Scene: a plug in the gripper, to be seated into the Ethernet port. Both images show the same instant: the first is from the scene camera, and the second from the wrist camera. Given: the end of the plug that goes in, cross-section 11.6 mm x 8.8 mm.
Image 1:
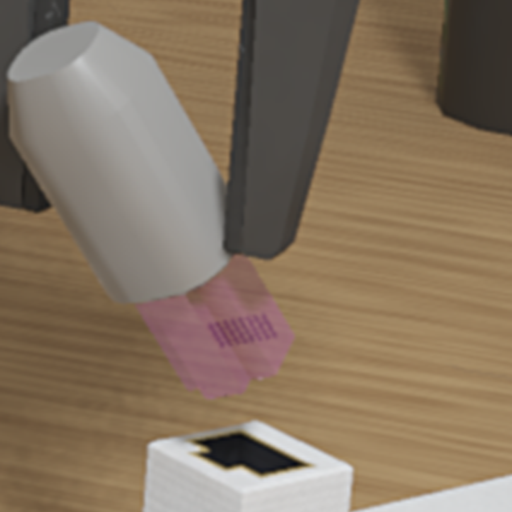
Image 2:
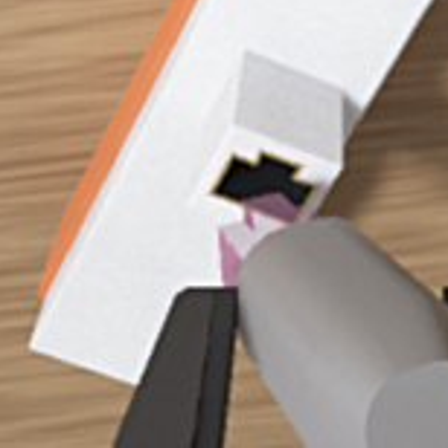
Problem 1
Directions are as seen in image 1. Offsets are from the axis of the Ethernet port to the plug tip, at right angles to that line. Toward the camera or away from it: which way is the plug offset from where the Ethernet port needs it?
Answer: Toward
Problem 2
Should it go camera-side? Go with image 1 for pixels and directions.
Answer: No.
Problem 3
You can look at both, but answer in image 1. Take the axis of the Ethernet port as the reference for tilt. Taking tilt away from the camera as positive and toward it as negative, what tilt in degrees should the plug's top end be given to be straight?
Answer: +16°
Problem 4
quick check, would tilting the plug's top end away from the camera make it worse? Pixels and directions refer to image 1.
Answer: no
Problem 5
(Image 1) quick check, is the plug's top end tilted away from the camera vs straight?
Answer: no
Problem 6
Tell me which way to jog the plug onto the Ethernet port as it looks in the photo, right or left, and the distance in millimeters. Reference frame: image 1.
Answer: Right, 2 millimeters
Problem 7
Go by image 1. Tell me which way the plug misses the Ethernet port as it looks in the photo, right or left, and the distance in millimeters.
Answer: Left, 2 millimeters
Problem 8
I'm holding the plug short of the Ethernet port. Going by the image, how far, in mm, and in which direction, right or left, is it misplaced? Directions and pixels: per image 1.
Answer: 2 mm, left
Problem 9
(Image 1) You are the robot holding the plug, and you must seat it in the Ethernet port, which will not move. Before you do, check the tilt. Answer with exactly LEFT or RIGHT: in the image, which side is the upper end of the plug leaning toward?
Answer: LEFT
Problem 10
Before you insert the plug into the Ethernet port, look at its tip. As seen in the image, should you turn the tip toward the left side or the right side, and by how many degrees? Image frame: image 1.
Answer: The left side, 31 degrees
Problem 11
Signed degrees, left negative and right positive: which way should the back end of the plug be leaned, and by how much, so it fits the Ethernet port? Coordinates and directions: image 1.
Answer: +31°
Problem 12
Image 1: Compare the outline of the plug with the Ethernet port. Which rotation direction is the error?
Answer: Counterclockwise
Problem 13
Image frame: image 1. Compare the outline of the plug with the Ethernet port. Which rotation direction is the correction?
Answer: Clockwise
